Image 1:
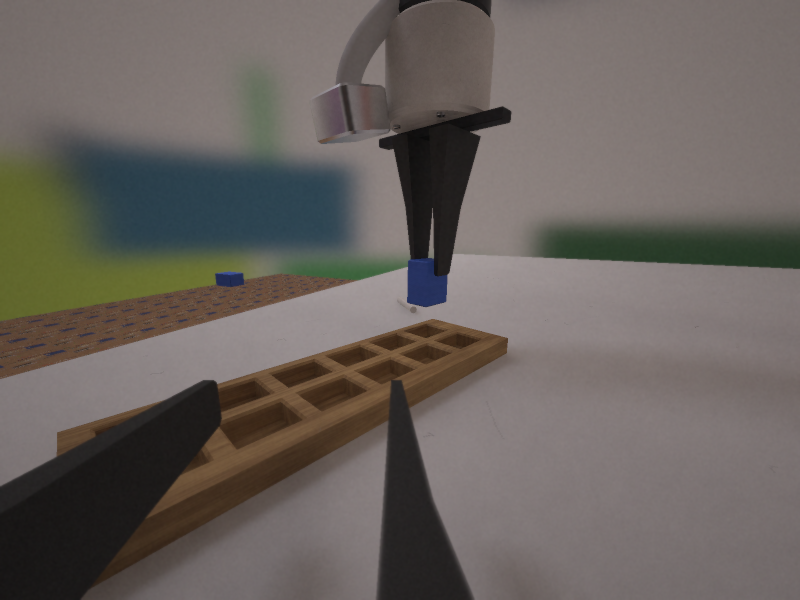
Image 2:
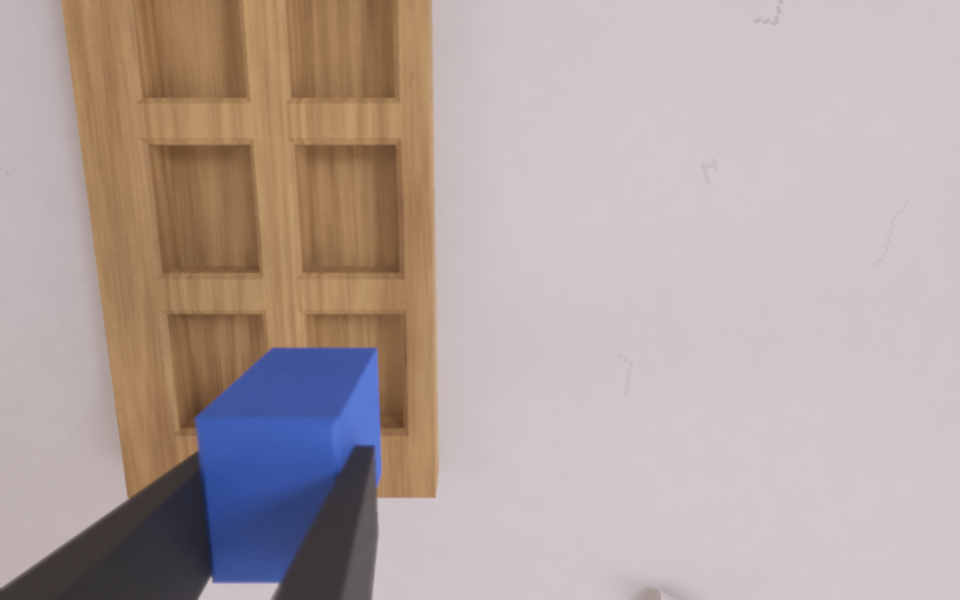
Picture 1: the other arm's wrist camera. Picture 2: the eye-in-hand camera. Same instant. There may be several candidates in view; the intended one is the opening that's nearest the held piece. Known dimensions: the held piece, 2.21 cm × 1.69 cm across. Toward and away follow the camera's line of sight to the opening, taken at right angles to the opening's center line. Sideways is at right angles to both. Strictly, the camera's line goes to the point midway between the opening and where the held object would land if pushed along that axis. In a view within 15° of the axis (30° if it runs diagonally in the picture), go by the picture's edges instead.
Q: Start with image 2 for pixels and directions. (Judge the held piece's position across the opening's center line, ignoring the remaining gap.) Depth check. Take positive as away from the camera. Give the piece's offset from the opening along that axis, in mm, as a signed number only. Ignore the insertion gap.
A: -0.6
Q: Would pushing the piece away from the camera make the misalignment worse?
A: No
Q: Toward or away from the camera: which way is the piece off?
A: Toward the camera
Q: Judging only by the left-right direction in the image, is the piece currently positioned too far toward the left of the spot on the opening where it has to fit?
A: Yes
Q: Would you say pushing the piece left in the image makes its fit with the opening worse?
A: Yes
